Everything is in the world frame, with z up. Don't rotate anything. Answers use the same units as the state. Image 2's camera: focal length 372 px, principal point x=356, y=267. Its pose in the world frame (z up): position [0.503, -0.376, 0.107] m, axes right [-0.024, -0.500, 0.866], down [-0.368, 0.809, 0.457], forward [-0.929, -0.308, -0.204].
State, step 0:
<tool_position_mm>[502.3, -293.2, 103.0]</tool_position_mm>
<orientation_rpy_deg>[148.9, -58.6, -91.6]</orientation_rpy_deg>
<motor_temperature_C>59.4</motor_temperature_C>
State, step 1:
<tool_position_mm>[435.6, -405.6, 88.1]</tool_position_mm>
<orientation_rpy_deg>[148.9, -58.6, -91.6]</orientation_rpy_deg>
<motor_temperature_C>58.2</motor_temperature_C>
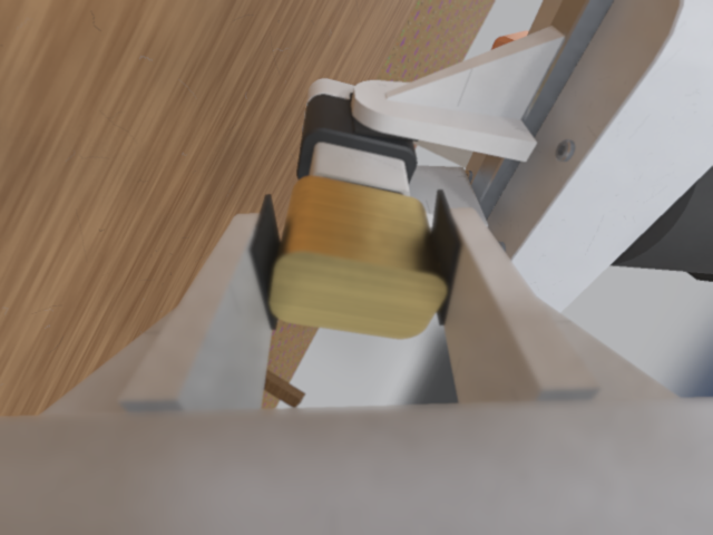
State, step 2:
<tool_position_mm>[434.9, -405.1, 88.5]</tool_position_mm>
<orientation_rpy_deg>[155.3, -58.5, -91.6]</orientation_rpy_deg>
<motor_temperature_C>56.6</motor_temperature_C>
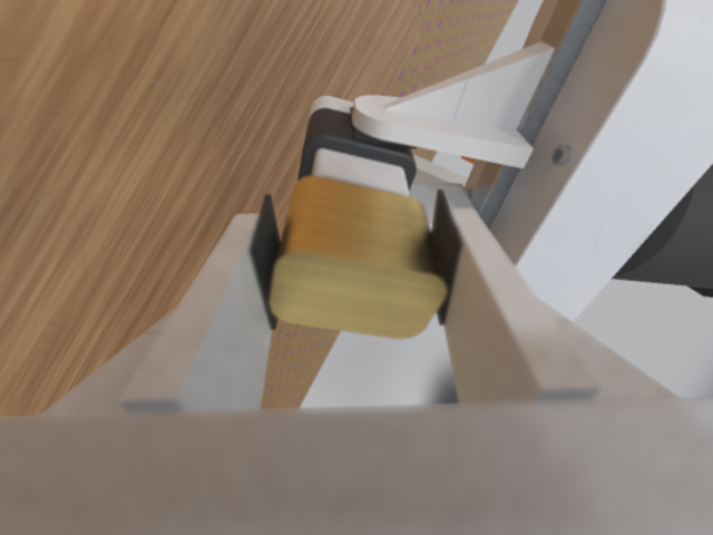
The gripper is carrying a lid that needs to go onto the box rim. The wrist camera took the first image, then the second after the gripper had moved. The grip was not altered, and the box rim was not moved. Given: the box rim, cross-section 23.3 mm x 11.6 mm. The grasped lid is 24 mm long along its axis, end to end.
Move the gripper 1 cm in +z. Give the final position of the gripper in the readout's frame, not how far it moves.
[434.9, -405.1, 98.5]
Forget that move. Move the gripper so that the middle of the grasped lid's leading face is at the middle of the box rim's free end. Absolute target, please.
[431.8, -410.6, 85.8]
